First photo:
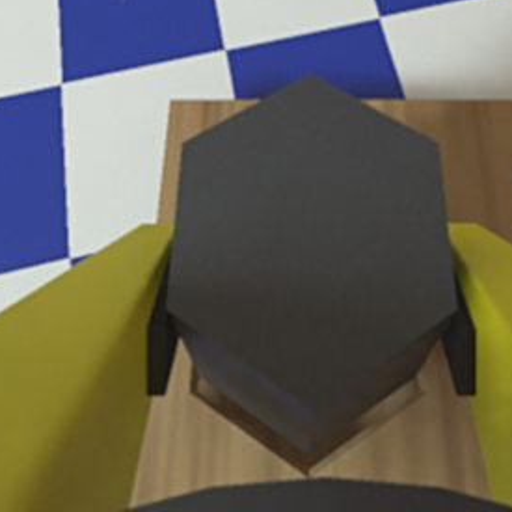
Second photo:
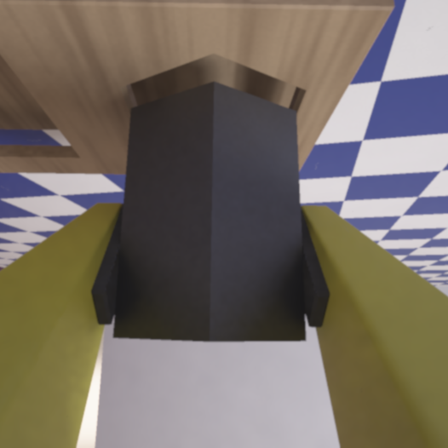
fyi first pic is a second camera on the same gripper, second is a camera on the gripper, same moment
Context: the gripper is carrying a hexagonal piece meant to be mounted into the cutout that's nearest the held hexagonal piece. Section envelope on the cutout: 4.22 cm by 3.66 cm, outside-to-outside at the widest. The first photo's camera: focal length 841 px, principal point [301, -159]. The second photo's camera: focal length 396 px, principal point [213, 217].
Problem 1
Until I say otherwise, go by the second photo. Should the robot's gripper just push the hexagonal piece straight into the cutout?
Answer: Yes. It's lined up and straight, so push it straight in.
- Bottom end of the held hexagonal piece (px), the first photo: [307, 307]
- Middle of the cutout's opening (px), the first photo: [308, 315]
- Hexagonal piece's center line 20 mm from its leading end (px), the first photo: [308, 275]
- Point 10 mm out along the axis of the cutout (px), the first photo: [308, 301]
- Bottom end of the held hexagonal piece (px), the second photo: [213, 132]
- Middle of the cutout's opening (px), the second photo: [212, 116]
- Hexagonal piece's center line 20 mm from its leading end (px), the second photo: [211, 215]
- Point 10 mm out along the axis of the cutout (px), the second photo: [212, 155]
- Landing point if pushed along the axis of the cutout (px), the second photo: [213, 117]
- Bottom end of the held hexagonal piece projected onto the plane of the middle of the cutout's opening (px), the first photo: [307, 312]
